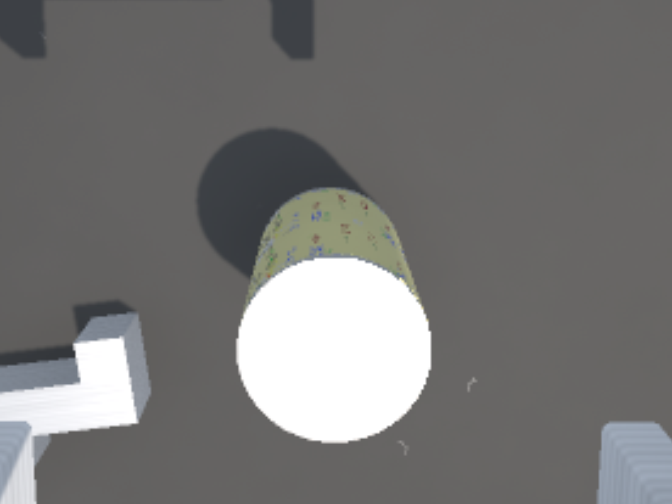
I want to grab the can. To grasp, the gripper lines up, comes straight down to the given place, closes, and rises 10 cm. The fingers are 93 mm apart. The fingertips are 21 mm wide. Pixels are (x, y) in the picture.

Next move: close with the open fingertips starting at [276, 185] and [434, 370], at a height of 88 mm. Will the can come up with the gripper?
Yes
